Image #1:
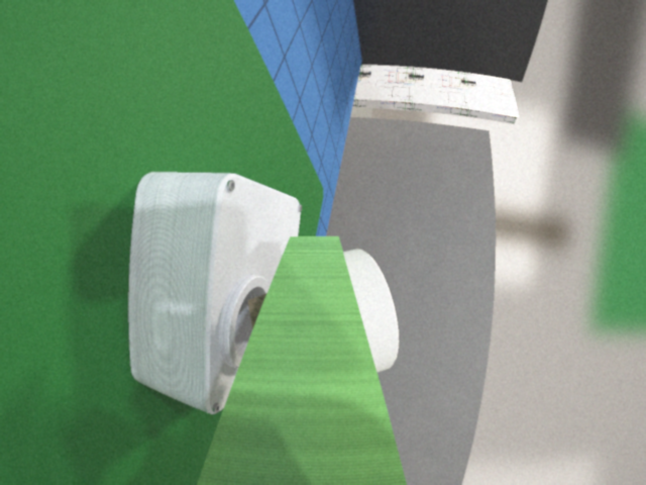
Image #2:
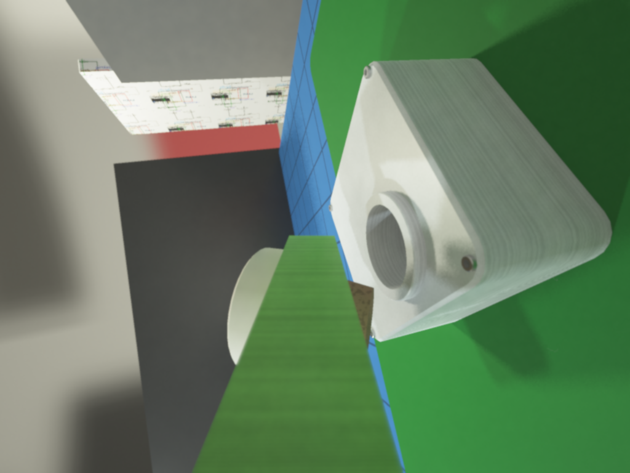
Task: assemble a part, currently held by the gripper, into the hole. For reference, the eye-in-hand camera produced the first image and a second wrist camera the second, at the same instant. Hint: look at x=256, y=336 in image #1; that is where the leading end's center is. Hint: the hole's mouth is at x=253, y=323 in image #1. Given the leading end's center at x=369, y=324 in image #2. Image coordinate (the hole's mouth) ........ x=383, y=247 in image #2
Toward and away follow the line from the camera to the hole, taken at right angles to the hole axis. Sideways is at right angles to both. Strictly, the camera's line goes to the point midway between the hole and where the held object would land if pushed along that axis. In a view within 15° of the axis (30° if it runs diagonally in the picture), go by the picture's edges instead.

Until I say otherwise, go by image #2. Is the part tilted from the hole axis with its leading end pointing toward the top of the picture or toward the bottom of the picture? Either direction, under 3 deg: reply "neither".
down
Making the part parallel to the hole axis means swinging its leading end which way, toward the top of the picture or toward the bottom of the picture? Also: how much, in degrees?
up, 20 deg
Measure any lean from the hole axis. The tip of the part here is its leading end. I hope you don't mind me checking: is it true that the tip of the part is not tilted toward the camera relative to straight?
No
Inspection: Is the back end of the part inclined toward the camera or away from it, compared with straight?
The back end is inclined 25° away from the camera.
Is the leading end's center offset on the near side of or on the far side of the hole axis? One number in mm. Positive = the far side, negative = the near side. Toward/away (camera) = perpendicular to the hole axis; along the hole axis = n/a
-2.9
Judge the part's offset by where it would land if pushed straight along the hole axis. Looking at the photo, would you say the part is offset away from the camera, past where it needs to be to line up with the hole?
No
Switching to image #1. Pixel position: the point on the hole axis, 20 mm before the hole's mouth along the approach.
x=294, y=332
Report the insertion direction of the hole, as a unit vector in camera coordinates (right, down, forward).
[-0.96, -0.12, 0.24]
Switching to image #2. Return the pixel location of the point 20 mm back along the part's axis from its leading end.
x=317, y=315
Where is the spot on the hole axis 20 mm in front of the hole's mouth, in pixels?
x=336, y=256
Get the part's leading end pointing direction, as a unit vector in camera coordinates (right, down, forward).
[0.96, 0.10, -0.25]
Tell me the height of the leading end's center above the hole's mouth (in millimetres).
14.4 mm
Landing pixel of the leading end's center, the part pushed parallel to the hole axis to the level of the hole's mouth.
x=404, y=315
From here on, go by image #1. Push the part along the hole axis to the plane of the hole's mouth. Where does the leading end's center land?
x=222, y=327
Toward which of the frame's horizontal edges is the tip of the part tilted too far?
Toward the bottom edge
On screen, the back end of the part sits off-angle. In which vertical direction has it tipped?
Up
